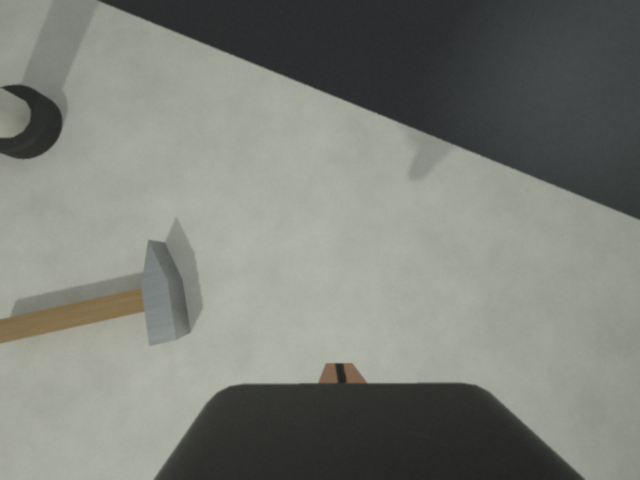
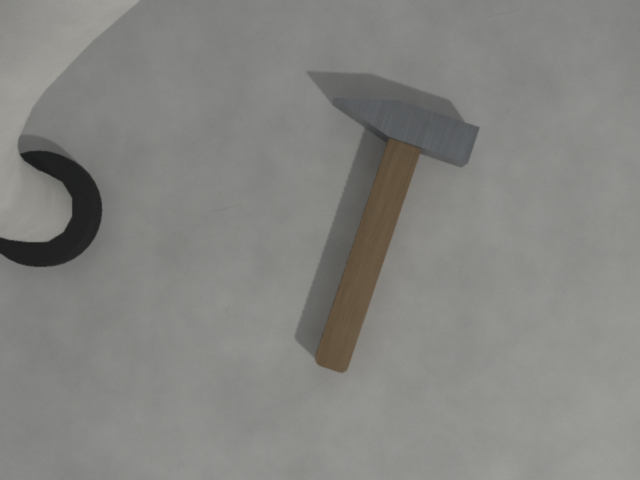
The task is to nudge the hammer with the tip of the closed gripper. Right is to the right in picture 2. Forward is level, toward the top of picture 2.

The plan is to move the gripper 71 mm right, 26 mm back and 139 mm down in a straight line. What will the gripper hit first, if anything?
Nothing
